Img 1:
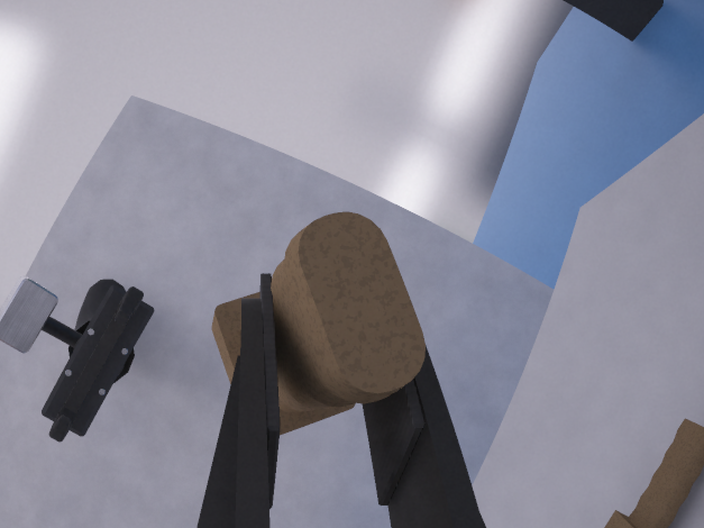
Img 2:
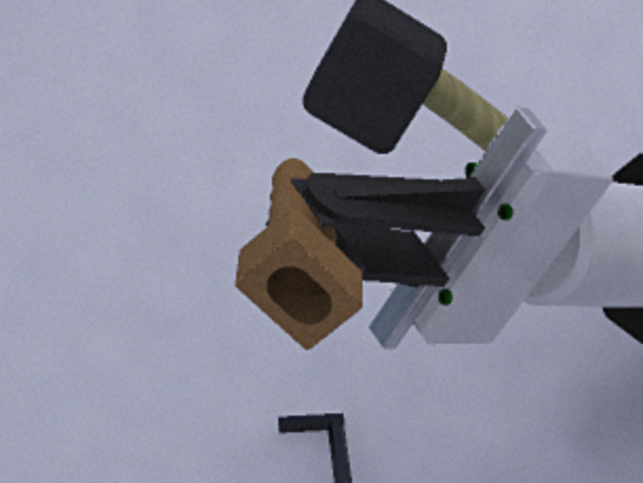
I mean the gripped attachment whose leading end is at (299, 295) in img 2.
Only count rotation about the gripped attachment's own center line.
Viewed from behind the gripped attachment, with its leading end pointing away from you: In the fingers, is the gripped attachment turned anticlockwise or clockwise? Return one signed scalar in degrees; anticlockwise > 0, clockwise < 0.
19.2
